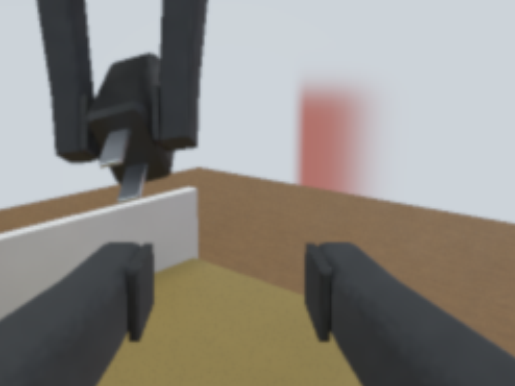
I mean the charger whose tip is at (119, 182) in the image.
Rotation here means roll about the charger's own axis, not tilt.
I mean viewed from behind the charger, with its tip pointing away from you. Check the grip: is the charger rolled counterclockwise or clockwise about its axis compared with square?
Clockwise

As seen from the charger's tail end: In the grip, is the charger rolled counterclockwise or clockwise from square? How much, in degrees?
Clockwise, 5.2 degrees

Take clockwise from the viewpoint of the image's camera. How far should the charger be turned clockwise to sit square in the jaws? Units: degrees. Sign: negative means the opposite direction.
5.2

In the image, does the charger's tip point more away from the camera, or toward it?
Toward
